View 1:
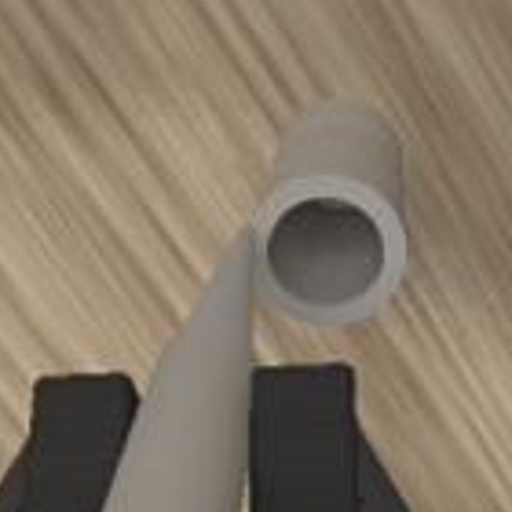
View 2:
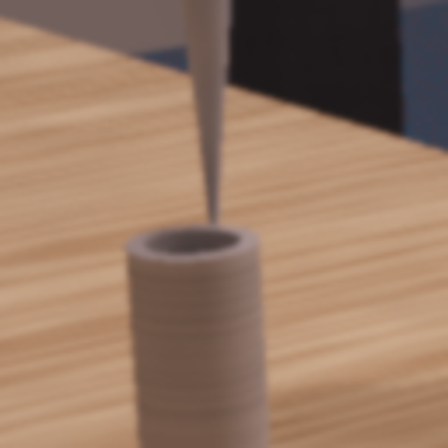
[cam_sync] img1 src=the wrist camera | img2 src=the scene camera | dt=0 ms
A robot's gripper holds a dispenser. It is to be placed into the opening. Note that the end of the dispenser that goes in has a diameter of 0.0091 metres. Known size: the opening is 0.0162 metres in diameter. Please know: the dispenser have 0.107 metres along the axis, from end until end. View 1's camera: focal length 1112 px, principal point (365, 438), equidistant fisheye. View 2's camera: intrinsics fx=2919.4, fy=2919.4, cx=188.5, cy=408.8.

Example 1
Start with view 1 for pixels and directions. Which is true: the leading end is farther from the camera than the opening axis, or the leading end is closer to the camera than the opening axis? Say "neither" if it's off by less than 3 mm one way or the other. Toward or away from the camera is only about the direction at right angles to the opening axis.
neither
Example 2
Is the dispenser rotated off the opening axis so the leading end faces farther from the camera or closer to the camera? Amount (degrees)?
1.4° farther
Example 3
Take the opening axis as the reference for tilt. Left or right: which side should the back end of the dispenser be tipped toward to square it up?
Left
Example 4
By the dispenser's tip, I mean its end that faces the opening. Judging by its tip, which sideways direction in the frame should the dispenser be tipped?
Right
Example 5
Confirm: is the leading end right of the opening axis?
no
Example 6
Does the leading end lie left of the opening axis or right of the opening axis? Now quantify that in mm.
11.3 mm left
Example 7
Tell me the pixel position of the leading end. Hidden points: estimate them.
(247, 228)
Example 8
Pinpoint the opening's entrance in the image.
(325, 252)
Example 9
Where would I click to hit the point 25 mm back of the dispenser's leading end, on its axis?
(229, 295)
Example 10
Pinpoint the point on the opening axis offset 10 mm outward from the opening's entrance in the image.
(321, 279)
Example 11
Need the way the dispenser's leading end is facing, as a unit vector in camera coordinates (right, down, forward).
[-0.01, -0.48, 0.88]
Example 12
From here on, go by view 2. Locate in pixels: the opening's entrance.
(192, 241)
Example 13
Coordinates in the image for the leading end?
(214, 222)
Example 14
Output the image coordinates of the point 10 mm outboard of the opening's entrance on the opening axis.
(189, 182)
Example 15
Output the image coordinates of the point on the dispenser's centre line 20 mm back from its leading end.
(209, 106)
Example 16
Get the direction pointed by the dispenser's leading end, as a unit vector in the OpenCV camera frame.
[0.04, 0.94, 0.35]
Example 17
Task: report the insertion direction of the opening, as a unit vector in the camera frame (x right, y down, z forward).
[0.06, 0.95, 0.32]
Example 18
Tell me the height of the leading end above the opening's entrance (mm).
0.2
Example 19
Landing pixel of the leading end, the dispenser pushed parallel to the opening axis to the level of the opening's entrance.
(214, 224)
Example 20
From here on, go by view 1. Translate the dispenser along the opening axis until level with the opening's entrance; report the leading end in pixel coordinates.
(247, 228)
